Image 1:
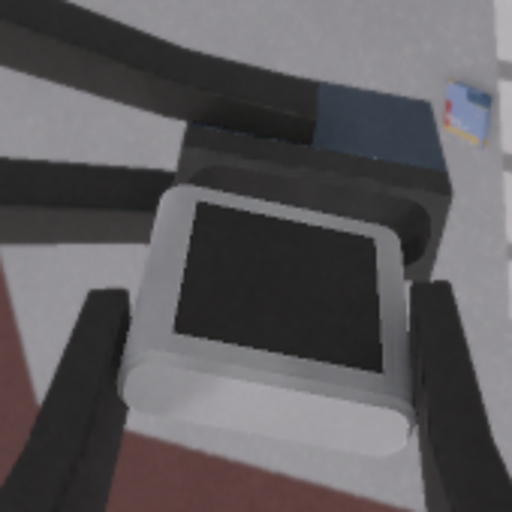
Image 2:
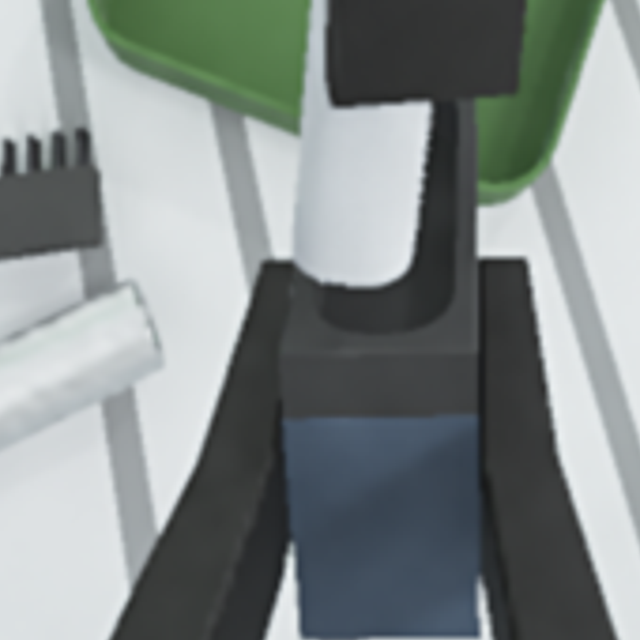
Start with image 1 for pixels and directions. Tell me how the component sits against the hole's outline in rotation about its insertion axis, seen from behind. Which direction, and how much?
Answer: Clockwise, 2.8 degrees
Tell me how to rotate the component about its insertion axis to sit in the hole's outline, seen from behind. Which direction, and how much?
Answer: Counterclockwise, 2.8 degrees
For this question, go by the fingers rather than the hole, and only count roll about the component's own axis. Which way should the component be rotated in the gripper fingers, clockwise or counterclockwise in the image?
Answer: Counterclockwise
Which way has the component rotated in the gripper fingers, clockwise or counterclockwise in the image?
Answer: Clockwise
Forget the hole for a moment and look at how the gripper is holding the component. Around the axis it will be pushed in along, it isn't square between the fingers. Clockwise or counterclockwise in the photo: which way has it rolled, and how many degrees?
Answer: clockwise, 16.0 degrees
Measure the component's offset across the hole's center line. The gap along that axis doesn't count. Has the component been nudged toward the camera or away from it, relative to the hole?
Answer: Toward it
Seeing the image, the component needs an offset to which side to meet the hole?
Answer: The right
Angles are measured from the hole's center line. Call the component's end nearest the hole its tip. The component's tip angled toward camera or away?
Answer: toward
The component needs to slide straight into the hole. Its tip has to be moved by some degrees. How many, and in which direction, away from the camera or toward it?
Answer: 7.3 degrees, away from the camera.
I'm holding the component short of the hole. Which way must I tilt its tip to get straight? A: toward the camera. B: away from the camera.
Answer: B
